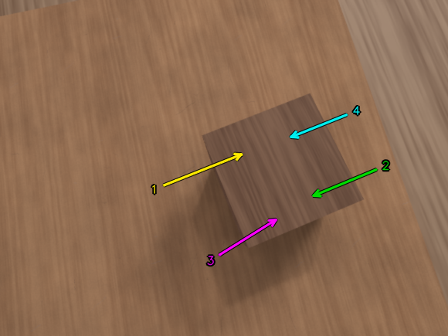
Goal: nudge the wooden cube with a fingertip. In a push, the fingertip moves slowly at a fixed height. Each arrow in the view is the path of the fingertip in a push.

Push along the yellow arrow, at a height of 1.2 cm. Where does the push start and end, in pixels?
From [164, 185] to [241, 154]

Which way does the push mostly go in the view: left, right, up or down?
right

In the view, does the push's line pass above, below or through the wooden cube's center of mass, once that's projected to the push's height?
Above it

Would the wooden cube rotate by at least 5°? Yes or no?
Yes
